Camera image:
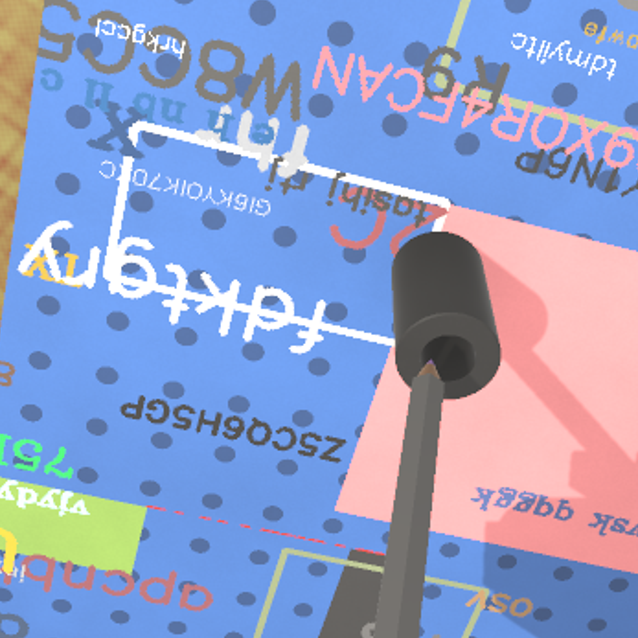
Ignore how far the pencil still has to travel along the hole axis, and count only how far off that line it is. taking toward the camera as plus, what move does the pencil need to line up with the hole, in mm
-1 mm
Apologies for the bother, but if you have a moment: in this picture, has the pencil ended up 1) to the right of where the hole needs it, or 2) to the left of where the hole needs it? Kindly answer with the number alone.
2
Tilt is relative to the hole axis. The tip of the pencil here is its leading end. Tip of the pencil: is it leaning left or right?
Right.
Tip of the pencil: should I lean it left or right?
Left.
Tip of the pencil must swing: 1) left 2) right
1
